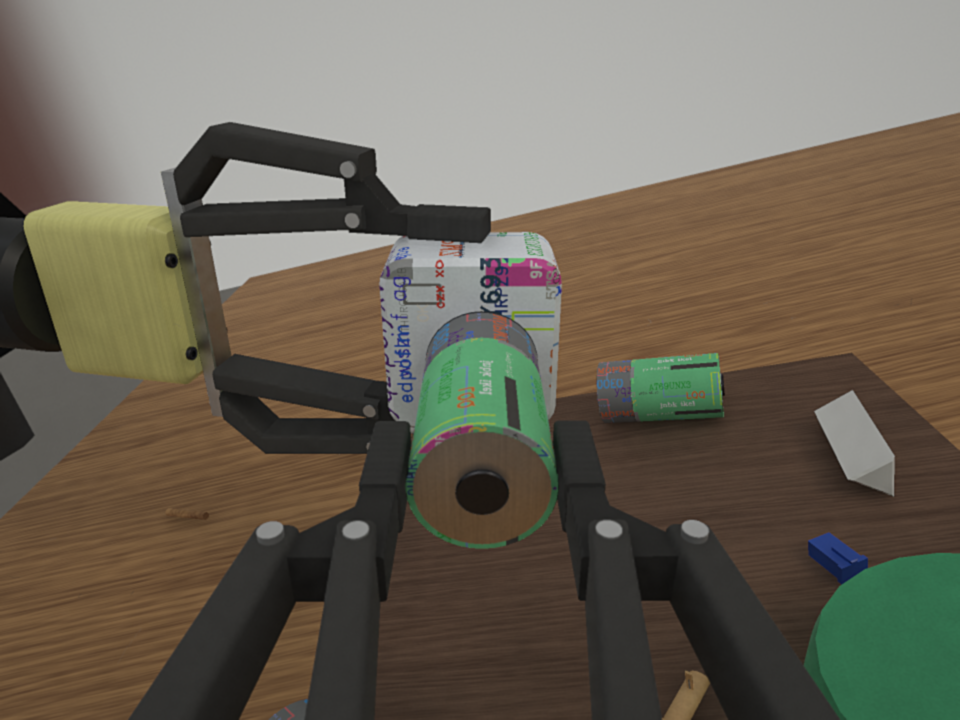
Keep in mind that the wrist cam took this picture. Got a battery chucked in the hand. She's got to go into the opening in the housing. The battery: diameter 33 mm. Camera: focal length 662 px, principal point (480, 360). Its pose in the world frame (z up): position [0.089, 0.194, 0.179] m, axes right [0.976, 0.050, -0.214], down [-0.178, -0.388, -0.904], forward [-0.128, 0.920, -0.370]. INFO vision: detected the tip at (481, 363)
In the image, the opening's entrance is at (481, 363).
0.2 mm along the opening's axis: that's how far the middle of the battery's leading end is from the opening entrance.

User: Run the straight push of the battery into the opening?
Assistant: Yes. It's lined up and straight, so guide it straight in.

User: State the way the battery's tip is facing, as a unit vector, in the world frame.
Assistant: [-0.04, 1.00, 0.07]

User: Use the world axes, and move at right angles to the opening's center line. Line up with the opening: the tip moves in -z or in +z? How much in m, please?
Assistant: 0.0000 m

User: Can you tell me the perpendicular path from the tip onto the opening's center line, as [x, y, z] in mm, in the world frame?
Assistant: [0.0, 0.0, 0.0]

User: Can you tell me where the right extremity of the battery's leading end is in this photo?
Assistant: (537, 363)

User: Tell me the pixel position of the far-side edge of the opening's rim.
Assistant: (481, 411)

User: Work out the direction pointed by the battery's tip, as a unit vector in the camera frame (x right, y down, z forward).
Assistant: [0.00, -0.44, 0.90]

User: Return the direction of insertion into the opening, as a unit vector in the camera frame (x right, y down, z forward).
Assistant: [0.00, -0.44, 0.90]

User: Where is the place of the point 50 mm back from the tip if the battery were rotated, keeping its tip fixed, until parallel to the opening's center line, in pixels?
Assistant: (482, 461)

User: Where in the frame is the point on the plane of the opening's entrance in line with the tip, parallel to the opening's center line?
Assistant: (481, 363)

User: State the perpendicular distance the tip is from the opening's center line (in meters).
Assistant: 0.0000 m
